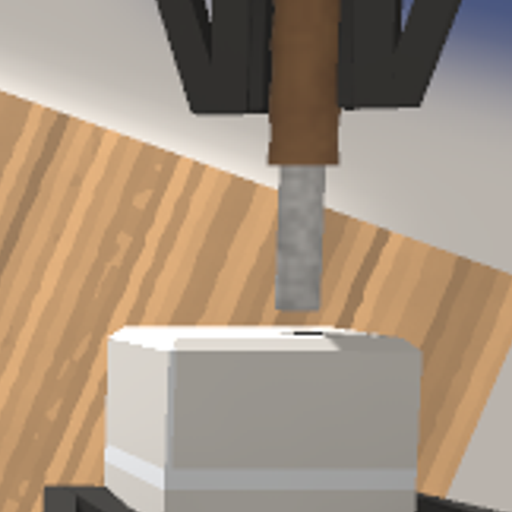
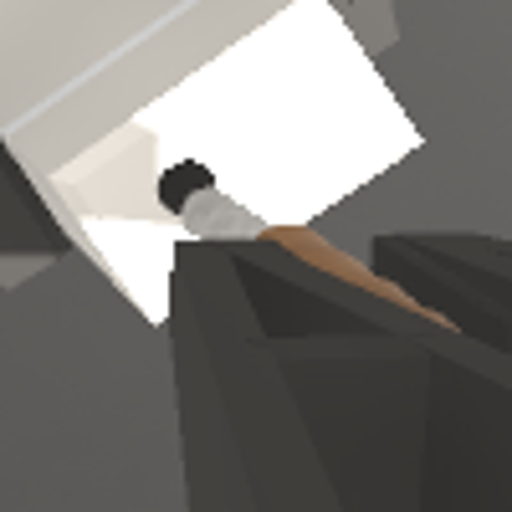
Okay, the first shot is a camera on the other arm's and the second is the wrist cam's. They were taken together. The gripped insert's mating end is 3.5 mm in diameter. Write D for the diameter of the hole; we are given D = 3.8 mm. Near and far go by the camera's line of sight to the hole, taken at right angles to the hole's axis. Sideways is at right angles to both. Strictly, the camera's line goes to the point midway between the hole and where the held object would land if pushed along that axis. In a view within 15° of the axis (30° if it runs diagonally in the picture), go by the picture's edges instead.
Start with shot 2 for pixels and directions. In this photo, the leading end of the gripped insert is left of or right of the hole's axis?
Right
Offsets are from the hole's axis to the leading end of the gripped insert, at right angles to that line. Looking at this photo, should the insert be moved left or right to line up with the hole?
It should be moved left.
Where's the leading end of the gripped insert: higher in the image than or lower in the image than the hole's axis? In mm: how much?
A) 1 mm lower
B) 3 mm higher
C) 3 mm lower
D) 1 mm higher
A
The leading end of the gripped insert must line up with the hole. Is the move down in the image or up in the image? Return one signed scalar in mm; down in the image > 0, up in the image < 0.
-1
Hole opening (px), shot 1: (303, 333)
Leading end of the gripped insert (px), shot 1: (297, 309)
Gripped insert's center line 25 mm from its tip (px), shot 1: (308, 12)
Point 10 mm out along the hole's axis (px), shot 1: (308, 214)
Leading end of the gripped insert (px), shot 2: (207, 213)
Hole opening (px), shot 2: (186, 187)
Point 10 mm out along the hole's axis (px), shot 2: (246, 236)
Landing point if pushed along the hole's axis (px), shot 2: (196, 204)
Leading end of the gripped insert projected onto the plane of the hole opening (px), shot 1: (296, 331)
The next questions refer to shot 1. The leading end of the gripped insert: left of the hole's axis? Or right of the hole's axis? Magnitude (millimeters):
Left, 1 mm
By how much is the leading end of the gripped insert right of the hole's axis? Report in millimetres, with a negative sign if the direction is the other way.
-1
